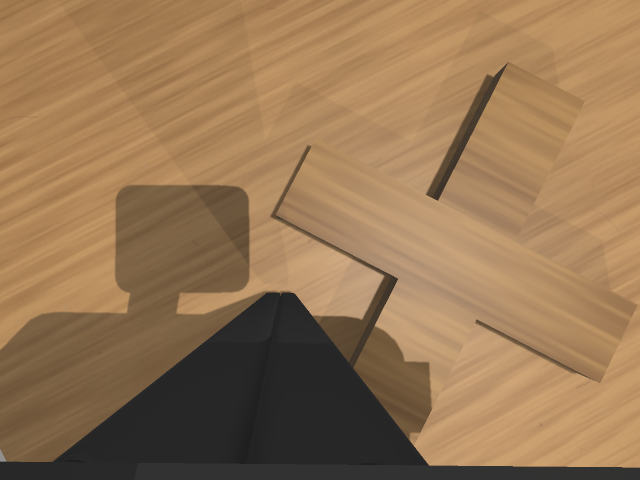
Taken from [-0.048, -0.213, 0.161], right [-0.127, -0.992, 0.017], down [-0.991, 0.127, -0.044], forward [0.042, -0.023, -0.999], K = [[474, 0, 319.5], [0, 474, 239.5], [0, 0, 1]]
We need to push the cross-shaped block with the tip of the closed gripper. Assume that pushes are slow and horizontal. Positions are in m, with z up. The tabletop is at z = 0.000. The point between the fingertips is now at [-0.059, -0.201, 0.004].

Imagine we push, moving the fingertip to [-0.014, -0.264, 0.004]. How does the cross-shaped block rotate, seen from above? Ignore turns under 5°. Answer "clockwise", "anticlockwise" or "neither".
clockwise
